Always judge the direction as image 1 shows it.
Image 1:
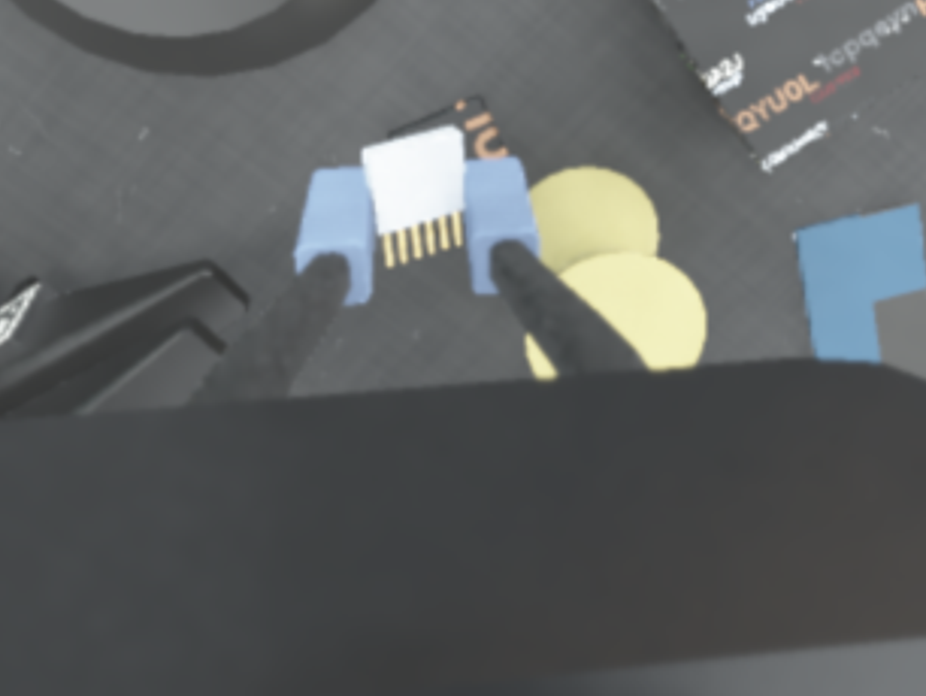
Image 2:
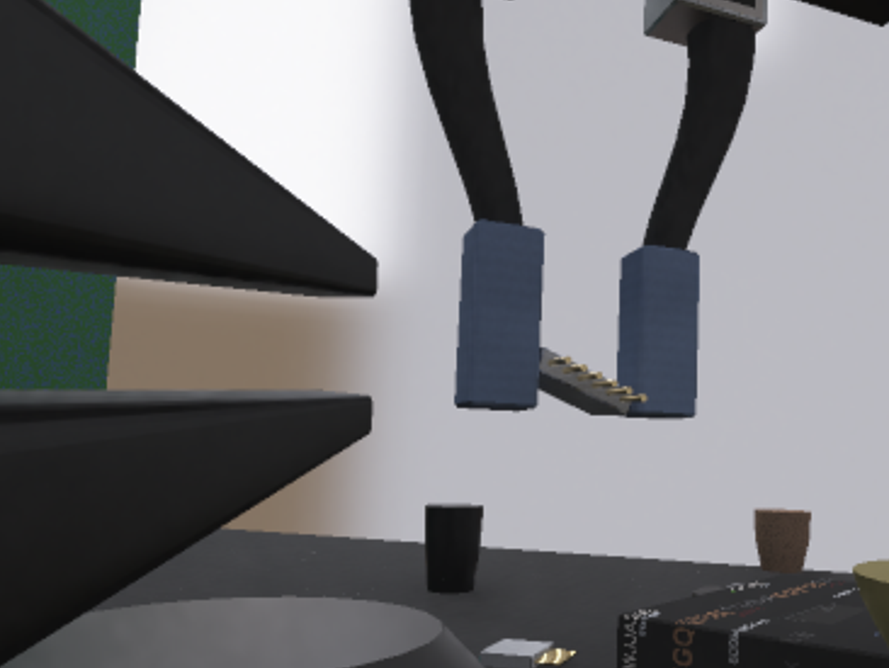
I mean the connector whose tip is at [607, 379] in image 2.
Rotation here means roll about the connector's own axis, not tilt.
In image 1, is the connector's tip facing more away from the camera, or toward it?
Away

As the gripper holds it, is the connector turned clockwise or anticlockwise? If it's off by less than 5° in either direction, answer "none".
Anticlockwise

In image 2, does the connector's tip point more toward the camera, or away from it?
Toward
